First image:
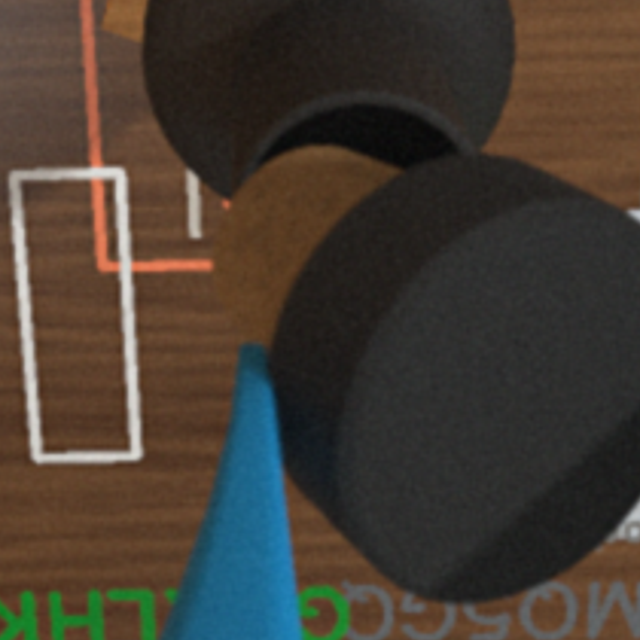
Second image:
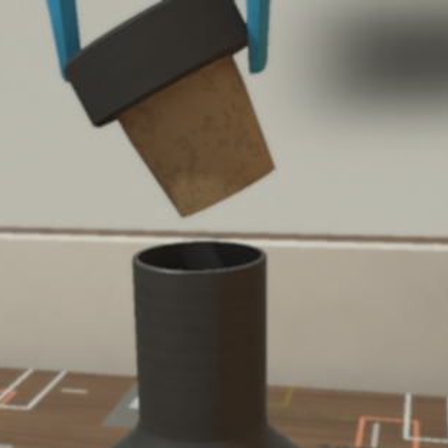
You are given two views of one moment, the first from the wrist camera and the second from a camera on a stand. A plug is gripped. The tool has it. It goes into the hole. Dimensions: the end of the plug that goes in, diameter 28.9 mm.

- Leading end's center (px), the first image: (305, 245)
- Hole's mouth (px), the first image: (361, 213)
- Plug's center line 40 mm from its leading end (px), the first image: (520, 402)
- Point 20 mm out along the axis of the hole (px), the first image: (376, 288)
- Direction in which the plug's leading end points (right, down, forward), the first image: [-0.43, -0.24, 0.87]
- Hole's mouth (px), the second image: (199, 255)
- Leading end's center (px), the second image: (228, 192)
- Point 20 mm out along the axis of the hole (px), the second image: (197, 171)
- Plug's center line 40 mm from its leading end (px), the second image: (145, 31)
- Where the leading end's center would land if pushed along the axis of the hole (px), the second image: (228, 259)
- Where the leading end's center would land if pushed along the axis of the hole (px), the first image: (298, 190)

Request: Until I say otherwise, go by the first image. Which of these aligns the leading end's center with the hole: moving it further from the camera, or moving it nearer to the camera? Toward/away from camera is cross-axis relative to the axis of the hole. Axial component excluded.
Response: Further

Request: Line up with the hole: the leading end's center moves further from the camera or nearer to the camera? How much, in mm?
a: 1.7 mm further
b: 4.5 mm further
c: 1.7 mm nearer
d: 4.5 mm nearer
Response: b

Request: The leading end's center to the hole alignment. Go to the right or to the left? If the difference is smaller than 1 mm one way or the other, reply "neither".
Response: Right

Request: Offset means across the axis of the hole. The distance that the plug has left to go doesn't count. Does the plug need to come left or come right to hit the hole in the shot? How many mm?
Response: Right, 7.3 mm

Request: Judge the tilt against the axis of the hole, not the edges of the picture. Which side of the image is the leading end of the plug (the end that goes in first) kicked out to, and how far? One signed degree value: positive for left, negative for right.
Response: 27°

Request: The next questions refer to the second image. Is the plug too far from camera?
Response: No
